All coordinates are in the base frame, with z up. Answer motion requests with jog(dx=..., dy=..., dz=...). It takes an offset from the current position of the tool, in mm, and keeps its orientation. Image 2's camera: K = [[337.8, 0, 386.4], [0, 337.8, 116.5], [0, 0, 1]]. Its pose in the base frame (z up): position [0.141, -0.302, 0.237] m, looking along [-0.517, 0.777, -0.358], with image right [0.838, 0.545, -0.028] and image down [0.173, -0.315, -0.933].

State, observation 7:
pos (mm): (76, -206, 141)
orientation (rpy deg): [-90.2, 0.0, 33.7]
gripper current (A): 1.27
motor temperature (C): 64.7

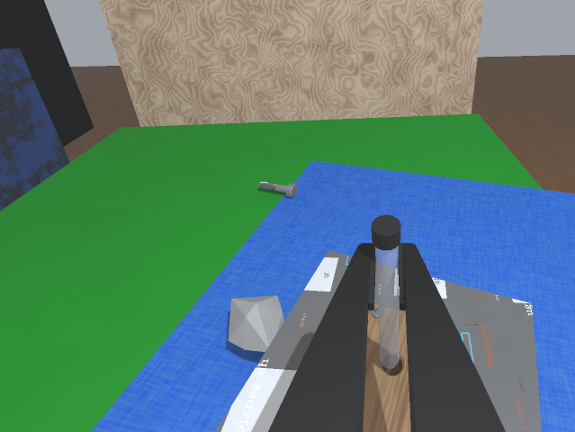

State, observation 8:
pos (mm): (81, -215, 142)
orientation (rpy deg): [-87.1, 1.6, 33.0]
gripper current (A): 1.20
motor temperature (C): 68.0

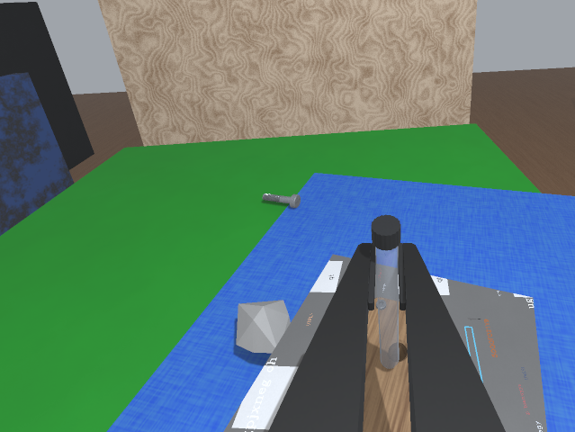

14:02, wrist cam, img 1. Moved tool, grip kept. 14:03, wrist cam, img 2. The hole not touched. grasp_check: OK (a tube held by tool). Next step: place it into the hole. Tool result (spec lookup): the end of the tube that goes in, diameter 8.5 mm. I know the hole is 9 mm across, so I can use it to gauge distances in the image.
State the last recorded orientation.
[-87.1, 1.6, 33.0]
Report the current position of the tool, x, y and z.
(81, -215, 142)
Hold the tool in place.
jog(dx=0, dy=0, dz=0)
